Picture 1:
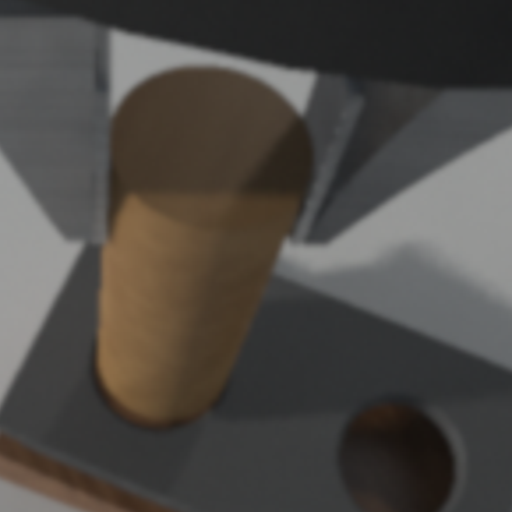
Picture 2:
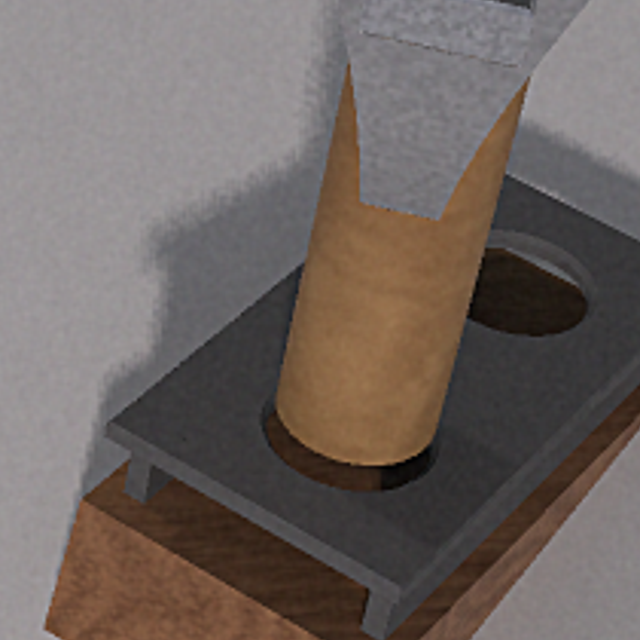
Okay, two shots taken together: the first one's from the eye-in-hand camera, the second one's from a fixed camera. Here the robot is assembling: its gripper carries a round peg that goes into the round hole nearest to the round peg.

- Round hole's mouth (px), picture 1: (161, 363)
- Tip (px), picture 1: (164, 356)
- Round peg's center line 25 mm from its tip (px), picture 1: (183, 275)
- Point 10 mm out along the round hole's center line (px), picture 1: (168, 336)
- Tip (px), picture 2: (356, 410)
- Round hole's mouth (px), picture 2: (350, 430)
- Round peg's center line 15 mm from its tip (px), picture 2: (380, 311)
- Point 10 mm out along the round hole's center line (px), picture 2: (366, 365)
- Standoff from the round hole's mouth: 3 mm
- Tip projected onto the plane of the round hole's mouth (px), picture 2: (351, 429)
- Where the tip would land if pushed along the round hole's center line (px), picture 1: (162, 364)

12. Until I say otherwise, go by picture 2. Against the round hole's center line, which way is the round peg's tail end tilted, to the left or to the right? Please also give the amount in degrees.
0°
